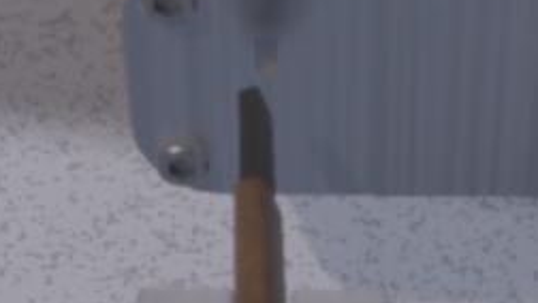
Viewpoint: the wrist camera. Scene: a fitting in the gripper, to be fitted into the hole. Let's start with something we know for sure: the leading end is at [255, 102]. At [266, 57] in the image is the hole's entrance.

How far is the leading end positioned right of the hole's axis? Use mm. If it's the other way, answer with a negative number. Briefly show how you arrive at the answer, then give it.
Leading end at [255, 102], hole at [266, 57]
Gap along the axis ≈ 6.9 mm
Pushed straight in, it lands at [258, 61]
Its miss has a component of 6.9 px left
Scale that way ≈ 9.33 px/mm
Offset = 6.9 / 9.33 = 0.7 mm
Answer: -0.7
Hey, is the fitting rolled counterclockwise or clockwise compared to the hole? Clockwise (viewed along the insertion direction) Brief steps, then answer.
Across its leading end, its midline runs from [245, 105] to [265, 99]
Matched to the hole, that would run from [244, 103] to [265, 102]
So it's rolled about 18° counterclockwise
Answer: counterclockwise
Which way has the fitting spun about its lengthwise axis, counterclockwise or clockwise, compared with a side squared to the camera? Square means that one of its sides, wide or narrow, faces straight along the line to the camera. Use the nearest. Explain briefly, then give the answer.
Across its leading end, its midline runs from [245, 105] to [265, 99]
Square to the camera, that would run from [244, 103] to [265, 102]
So it's rolled about 18° counterclockwise
Answer: counterclockwise
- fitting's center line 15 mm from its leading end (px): [258, 200]
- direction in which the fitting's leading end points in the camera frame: [-0.06, -0.62, 0.79]
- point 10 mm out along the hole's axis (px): [261, 117]
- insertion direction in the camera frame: [0.01, -0.62, 0.78]
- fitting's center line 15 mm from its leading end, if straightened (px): [246, 200]
